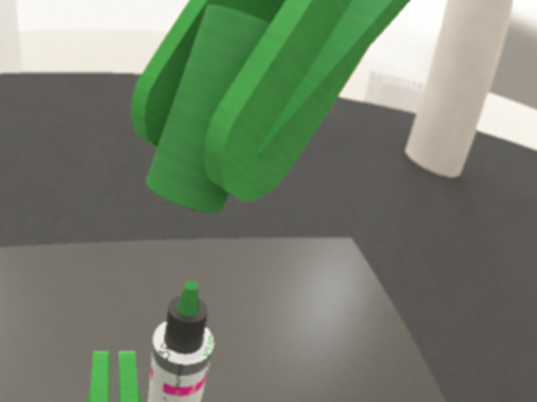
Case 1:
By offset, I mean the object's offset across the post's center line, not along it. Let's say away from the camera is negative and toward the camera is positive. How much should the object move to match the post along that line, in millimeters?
-15.3 mm

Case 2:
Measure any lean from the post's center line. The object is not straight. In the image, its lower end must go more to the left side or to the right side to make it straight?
right

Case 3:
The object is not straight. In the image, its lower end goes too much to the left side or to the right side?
left

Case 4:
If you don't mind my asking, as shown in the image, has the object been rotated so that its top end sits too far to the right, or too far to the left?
Its top end sits 14.7° too far to the right.

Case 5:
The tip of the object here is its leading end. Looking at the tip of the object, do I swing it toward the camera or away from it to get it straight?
Away

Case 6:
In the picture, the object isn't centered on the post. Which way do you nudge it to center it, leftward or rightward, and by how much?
Rightward, 3.7 mm
